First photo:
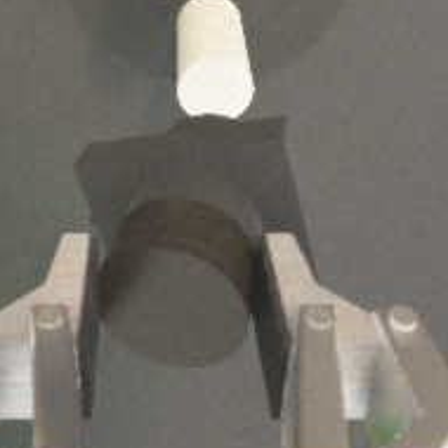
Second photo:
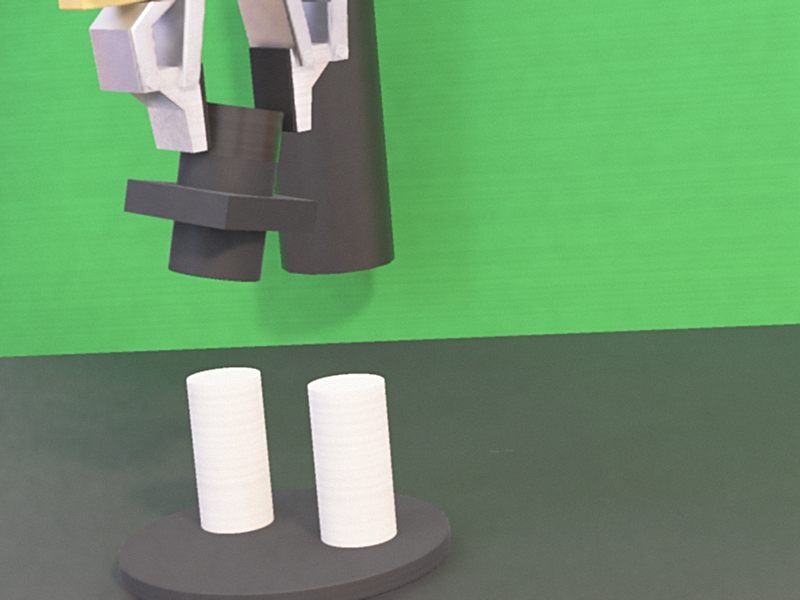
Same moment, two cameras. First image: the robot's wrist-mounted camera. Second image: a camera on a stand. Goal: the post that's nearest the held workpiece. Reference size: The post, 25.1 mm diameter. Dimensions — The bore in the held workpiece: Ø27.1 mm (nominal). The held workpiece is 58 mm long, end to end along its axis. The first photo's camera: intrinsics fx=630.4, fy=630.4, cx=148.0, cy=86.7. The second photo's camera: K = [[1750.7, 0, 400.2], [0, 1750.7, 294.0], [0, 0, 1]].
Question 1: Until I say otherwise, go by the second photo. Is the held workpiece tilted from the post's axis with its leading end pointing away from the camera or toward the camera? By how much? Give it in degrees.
Toward, 3 deg
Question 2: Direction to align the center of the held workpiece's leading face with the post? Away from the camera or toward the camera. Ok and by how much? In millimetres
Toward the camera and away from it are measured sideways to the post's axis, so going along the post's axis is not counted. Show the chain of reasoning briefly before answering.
The second photo: leading end at (214, 274), post at (223, 376)
The first photo: leading end at (214, 161), post at (215, 91)
Let g be the gap along the axis, d the offset away from the second photo's camera, and s the offset to the right in the second photo
s ≈ 0.2 mm
In the second photo it looks 34.7 mm out along the axis: 0.98 g + 0.21 d = 34.7
In the first photo it looks -2.0 mm across the axis (right is positive): -0.67 d - 0.74 s = -2.0
Solving: g = 34.8 mm, d = 2.8 mm
Answer: Toward, 2.8 mm
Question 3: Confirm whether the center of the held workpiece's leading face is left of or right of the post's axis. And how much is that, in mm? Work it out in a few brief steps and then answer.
Leading end at (214, 274), post at (223, 376)
Gap along the axis ≈ 34.9 mm
Pushed straight on, it lands at (223, 374)
Its miss has a component of 0.6 px right
Scale that way ≈ 2.92 px/mm
Offset = 0.6 / 2.92 = 0.2 mm
Answer: Right, 0.2 mm
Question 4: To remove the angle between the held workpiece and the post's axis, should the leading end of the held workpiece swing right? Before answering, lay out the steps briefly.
Leading end at (214, 274)
50 mm back along its center line: (232, 129)
If it were straight, that would be at (199, 128)
The difference has a component of 32.6 px right
At about 2.98 px/mm, that's 32.6 / 2.98 = 10.9 mm
Its back end leans asin(10.9 / 50) = 13° that way, so its leading end points left
Answer: Yes
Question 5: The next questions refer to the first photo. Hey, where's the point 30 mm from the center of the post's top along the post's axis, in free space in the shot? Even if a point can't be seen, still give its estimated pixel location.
(219, 145)
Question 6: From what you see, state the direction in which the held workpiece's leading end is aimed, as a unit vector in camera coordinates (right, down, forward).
[0.25, -0.44, 0.86]
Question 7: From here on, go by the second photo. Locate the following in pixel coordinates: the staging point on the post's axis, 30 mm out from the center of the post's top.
(215, 290)
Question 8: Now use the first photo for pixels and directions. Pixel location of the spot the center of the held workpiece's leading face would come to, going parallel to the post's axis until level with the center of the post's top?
(209, 96)
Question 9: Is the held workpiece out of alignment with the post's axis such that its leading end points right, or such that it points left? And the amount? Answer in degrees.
Right, 12 deg
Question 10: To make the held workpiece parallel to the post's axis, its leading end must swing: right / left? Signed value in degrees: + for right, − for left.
-12
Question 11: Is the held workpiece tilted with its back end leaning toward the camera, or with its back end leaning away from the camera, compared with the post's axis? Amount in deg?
Toward, 6 deg
